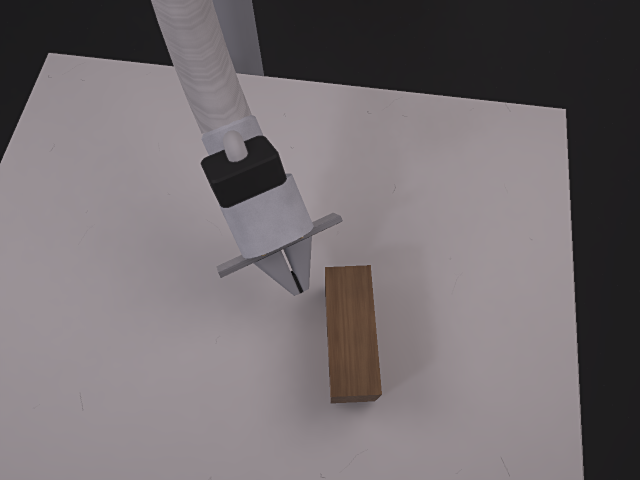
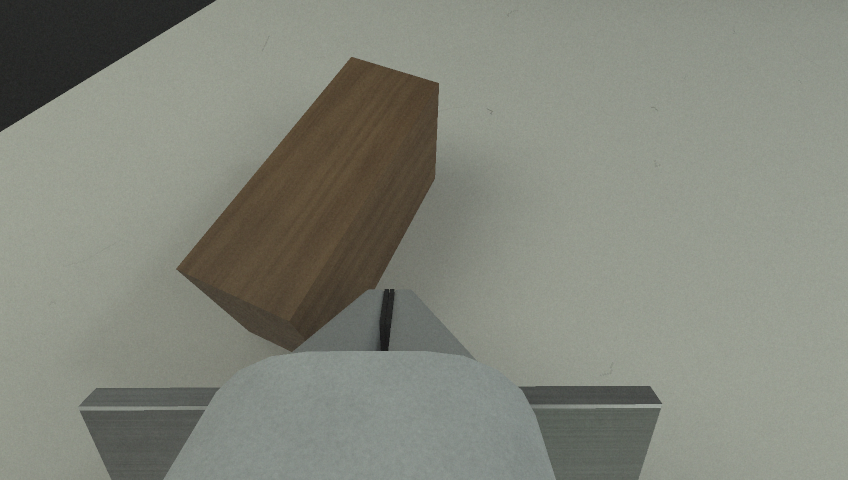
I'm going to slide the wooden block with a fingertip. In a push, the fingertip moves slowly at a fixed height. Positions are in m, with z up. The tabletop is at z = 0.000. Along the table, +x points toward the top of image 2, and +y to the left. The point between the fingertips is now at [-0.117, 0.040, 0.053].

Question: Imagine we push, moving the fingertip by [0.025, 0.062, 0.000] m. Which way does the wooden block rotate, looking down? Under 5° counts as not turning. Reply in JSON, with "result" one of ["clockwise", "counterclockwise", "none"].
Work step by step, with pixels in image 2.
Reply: The push goes from [390, 310] to [216, 242].
In image 2, it goes mostly left.
The center of mass is at [341, 211]. Projected to the push's height, it's at [331, 179].
The push's line passes below the center of mass.
Pushing left, below the center of mass, turns it clockwise.
Answer: {"result": "clockwise"}

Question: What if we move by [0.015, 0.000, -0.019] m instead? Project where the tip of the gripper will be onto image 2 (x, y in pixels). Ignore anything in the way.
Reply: [395, 289]

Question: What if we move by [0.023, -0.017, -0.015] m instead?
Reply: [441, 266]
